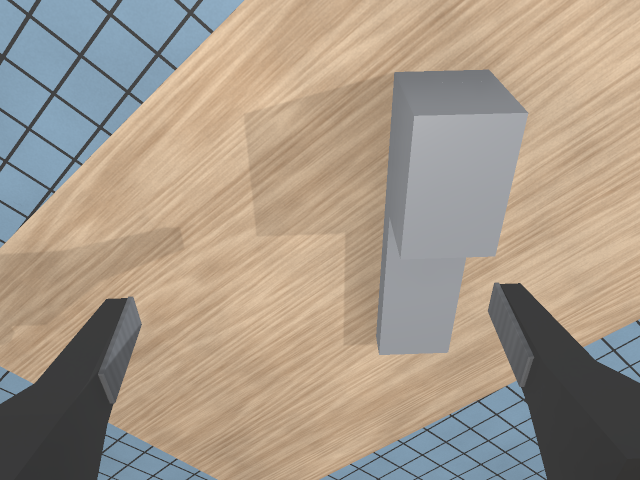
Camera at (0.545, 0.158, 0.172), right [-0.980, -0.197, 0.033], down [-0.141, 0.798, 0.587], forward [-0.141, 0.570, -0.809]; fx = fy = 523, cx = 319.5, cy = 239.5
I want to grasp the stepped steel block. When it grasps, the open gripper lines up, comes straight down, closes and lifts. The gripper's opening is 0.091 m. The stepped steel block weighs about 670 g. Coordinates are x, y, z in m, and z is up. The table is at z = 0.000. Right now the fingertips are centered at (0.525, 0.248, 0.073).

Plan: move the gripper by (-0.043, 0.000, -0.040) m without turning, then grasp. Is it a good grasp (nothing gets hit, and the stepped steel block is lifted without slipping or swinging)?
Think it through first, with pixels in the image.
Open fingertips: (302, 243) and (576, 233)
Their height above the table: 0.033 m
Way in: clear.
The fingers overlap it by 0.004 m from their tips.
Width at the pads: 0.031 m
Once gripped, the pads press on it head-on.
Weight: about 670 g
Center of mass: (435, 208), 0.001 m horizontally from the middle of where it's gripped
The pads can hold that.
Answer: Yes.

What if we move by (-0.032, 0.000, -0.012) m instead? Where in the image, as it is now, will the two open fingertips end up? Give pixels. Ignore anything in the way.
(262, 293) and (580, 281)

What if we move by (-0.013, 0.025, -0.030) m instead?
(201, 306) and (473, 296)
